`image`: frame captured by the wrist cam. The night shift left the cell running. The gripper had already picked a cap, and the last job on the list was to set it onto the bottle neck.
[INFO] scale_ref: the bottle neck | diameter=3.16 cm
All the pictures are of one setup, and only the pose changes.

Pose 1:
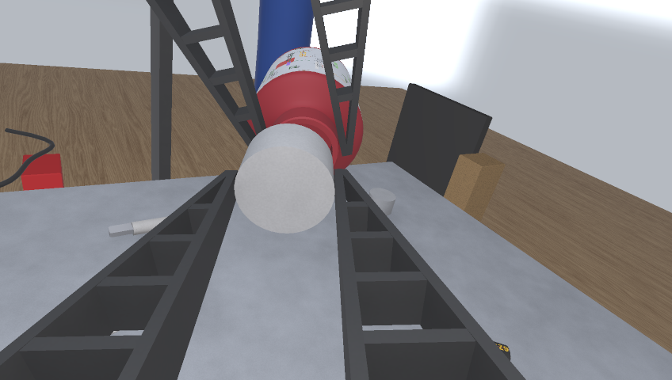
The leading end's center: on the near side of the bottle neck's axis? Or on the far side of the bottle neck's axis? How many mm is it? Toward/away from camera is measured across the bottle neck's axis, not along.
Far side, 2 mm

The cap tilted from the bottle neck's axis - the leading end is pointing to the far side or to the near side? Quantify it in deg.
0°
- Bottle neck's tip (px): x=302, y=151
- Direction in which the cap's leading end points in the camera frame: [-0.02, -0.48, 0.88]

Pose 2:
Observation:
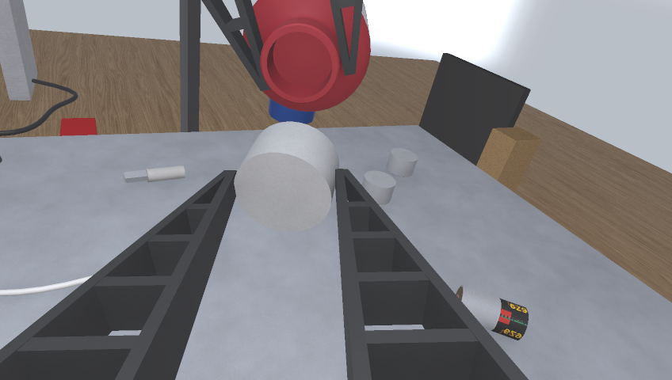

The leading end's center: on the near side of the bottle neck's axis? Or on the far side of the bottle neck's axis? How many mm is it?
Far side, 33 mm

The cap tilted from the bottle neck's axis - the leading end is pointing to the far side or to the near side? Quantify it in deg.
Near side, 5°
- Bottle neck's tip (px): x=299, y=66
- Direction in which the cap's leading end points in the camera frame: [0.14, -0.59, 0.80]

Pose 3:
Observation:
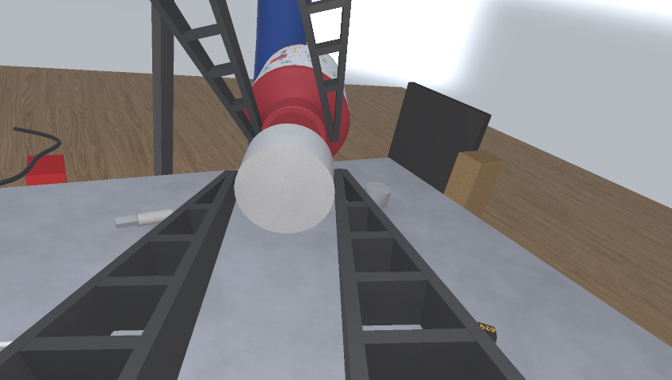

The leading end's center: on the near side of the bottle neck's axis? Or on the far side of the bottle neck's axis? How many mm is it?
0 mm

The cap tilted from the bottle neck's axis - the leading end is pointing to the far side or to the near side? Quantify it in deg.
0°
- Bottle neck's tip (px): x=293, y=138
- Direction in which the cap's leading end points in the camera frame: [-0.02, -0.48, 0.88]
